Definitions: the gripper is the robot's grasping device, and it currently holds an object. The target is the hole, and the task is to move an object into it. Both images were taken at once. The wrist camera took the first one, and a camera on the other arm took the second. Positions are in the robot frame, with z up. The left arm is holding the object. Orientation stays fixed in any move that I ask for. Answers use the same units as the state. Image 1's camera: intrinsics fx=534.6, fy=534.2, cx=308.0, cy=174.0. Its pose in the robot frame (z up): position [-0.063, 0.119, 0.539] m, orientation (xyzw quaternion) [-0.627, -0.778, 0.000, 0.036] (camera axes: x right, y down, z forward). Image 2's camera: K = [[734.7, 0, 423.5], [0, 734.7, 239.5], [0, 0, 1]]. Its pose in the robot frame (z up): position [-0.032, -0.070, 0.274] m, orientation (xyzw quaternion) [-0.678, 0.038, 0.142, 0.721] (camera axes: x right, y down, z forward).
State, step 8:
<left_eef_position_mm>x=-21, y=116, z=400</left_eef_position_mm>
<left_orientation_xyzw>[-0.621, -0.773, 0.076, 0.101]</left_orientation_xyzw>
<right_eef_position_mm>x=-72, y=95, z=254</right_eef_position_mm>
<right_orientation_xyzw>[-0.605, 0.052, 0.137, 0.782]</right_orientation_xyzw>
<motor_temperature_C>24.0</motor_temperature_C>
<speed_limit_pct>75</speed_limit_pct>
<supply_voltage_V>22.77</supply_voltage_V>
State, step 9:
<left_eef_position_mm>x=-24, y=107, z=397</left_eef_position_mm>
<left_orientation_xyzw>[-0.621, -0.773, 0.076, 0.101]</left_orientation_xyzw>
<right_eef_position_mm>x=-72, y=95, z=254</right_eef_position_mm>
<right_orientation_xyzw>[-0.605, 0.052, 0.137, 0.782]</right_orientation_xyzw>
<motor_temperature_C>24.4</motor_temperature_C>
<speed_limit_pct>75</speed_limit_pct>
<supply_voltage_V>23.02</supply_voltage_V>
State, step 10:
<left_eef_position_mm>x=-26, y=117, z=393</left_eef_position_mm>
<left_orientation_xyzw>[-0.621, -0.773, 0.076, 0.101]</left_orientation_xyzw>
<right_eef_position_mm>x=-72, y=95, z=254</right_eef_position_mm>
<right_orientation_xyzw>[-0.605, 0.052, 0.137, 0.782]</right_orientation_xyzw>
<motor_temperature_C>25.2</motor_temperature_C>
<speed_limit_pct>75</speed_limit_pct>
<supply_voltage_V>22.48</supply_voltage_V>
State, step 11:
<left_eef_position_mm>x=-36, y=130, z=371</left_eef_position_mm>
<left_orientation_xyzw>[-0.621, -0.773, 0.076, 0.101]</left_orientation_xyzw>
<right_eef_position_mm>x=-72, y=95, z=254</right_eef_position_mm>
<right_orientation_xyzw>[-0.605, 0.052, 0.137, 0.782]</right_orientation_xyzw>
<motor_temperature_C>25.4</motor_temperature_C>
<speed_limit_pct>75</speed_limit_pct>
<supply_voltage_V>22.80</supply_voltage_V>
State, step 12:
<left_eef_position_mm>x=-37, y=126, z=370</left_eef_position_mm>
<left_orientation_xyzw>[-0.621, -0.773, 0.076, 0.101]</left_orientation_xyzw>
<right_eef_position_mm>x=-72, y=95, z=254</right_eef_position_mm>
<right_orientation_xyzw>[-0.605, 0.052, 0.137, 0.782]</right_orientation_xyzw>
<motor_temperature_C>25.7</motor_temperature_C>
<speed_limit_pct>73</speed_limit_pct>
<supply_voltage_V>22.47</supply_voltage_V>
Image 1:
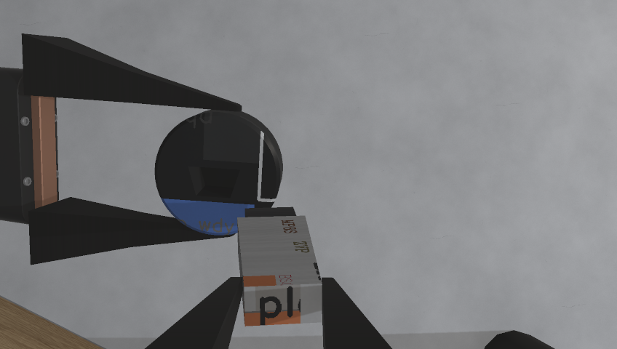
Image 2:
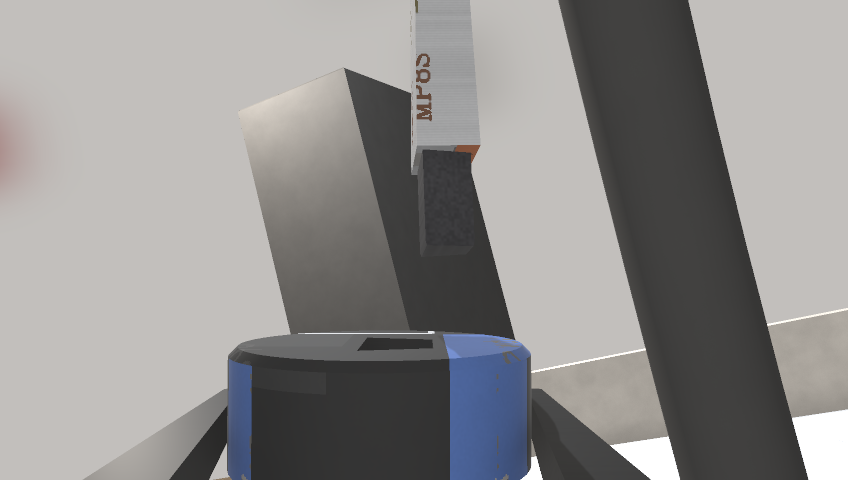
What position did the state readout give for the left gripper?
x=-37, y=126, z=370

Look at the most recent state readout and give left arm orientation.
[-0.621, -0.773, 0.076, 0.101]
